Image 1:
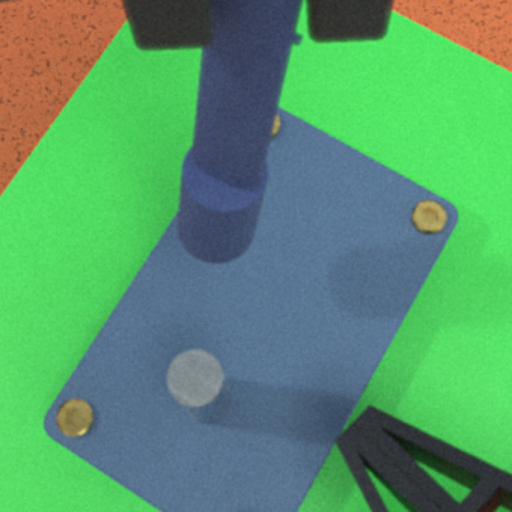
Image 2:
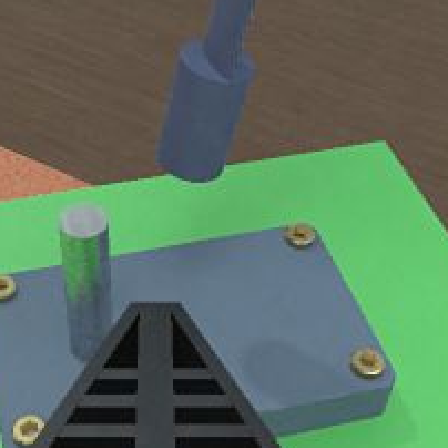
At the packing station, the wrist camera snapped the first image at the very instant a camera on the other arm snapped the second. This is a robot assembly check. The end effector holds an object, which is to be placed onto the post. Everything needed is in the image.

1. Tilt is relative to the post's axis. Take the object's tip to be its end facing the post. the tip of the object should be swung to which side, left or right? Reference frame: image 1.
right
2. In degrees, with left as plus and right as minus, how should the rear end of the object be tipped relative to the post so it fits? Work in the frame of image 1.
+6.9°
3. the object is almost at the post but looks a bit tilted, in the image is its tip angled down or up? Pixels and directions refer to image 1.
its tip is angled down.
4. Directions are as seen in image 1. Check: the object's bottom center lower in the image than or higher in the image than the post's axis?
higher
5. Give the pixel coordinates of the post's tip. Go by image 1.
[194, 377]
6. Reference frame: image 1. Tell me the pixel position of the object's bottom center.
[216, 227]
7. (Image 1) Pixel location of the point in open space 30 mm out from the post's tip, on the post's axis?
[177, 350]
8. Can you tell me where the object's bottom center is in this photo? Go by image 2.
[189, 161]
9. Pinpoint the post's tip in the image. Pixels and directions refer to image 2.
[83, 220]
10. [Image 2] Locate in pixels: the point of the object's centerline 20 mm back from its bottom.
[215, 68]
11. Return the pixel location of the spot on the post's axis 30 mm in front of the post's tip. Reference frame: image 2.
[73, 73]
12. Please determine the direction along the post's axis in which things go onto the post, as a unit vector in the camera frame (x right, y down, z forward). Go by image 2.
[-0.01, 0.66, 0.75]
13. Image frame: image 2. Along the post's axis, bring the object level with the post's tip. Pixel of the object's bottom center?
[189, 166]
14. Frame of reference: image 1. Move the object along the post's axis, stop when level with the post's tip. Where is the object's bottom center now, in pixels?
[216, 229]
